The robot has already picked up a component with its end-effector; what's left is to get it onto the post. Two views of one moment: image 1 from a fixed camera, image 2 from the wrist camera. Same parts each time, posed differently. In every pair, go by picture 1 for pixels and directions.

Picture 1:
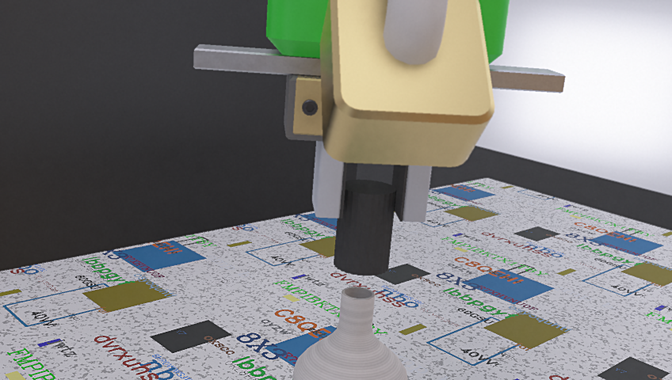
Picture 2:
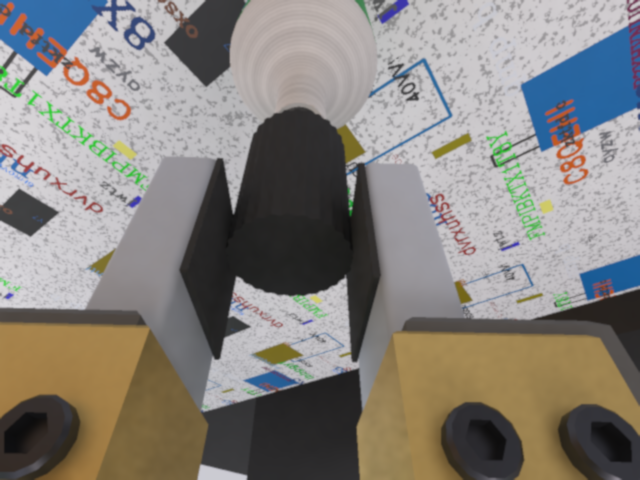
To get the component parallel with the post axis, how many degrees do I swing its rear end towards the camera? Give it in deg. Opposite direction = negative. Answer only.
0
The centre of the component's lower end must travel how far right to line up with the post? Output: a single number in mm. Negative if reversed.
0
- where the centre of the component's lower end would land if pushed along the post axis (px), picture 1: (358, 292)

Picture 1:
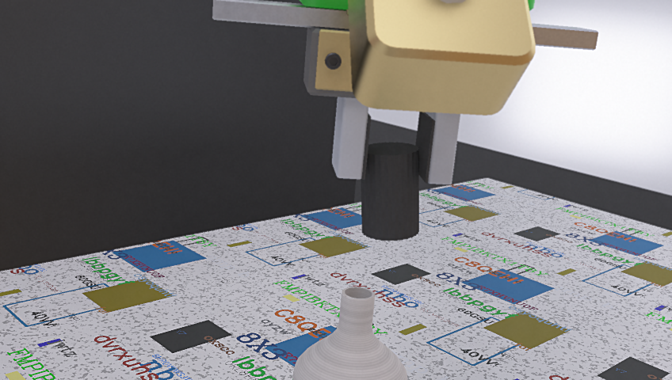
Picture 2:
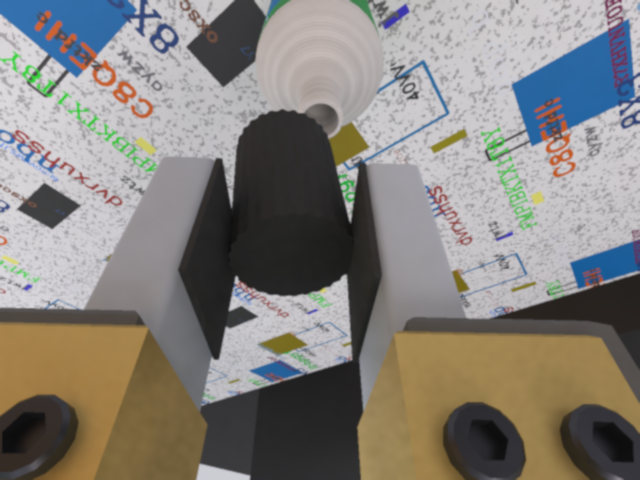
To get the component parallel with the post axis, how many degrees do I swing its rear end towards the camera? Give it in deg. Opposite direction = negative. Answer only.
-1
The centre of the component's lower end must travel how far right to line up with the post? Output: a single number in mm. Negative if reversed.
-9
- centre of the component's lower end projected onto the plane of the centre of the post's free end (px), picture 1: (383, 301)

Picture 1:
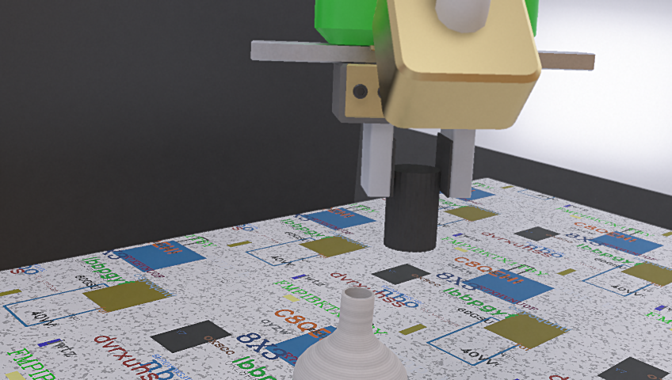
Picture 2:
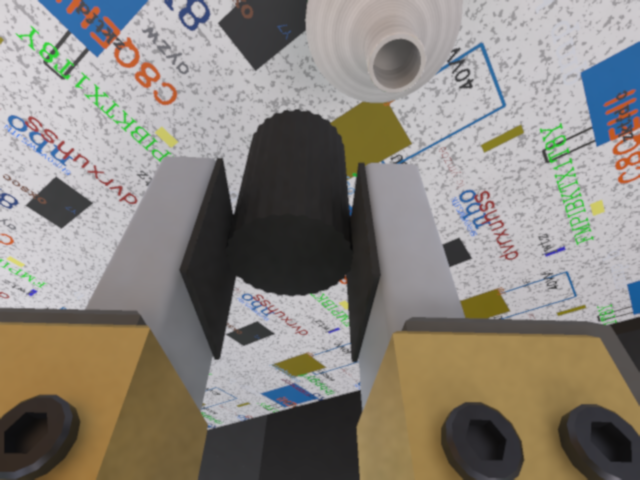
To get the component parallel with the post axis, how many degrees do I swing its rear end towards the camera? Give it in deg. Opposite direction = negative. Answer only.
3
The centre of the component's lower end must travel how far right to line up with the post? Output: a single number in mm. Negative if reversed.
-16
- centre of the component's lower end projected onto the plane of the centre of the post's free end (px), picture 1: (405, 280)

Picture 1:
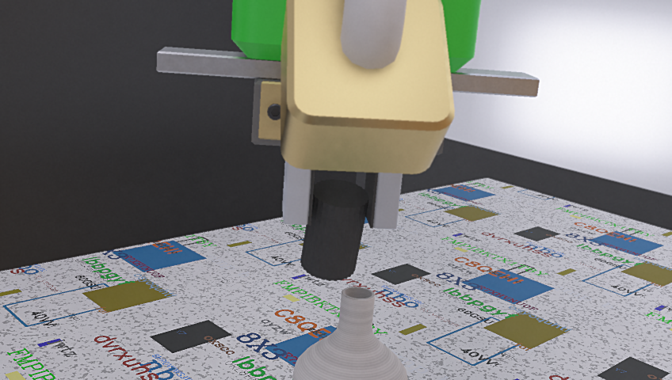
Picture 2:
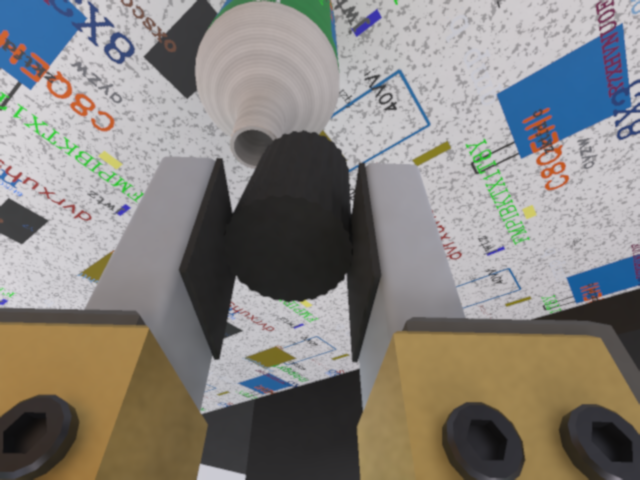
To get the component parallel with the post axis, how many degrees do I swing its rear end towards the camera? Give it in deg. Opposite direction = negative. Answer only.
-13
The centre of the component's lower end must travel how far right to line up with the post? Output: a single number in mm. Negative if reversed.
11
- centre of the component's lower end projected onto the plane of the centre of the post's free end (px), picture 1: (325, 292)
